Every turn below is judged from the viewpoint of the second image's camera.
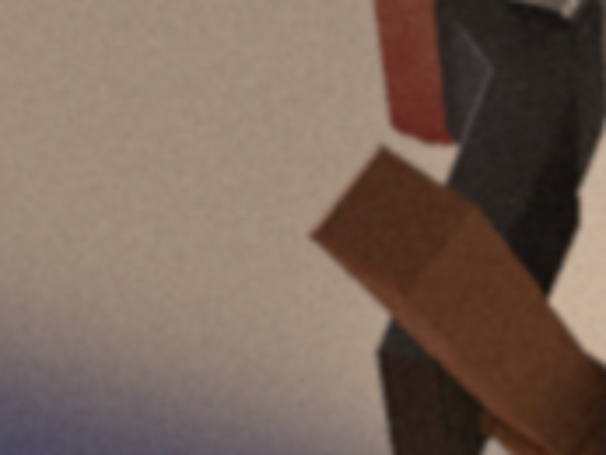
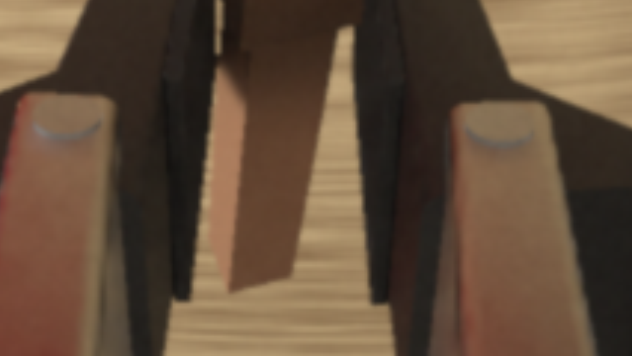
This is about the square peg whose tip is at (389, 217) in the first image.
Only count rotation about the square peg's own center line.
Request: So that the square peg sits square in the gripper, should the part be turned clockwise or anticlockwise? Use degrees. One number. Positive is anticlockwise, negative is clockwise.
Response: -20
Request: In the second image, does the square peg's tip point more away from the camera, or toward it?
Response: Away
